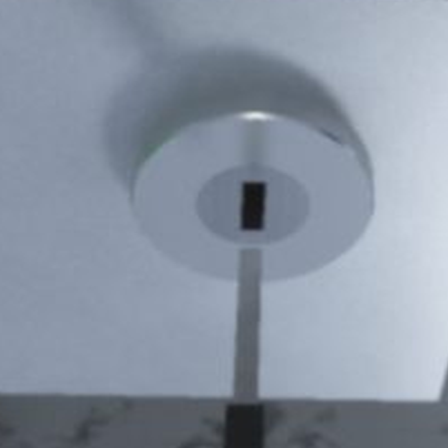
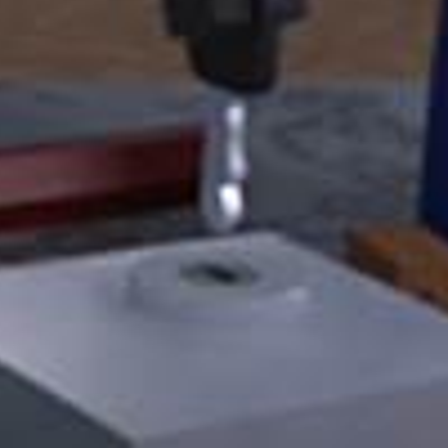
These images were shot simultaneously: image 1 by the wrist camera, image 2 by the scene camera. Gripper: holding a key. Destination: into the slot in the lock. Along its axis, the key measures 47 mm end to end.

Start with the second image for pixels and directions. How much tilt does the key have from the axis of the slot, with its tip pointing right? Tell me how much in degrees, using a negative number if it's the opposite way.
0
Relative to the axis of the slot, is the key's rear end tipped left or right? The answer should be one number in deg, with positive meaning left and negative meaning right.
0
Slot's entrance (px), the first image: (253, 206)
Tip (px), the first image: (250, 255)
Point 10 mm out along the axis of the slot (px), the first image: (250, 267)
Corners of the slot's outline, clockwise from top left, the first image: (242, 181), (266, 181), (263, 230), (240, 230)
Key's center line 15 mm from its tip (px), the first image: (246, 360)
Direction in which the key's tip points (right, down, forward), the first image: [-0.04, -0.63, 0.78]
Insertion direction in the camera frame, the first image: [-0.04, -0.63, 0.78]
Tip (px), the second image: (221, 228)
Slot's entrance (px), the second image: (218, 274)
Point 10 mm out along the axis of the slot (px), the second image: (222, 218)
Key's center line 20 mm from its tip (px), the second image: (227, 116)
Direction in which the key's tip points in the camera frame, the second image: [-0.09, 0.96, 0.26]
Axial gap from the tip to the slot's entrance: 8 mm
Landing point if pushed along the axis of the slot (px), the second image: (218, 273)
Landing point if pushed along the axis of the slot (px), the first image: (252, 205)
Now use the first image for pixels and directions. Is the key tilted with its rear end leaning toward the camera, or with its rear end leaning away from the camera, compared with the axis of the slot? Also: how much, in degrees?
0°
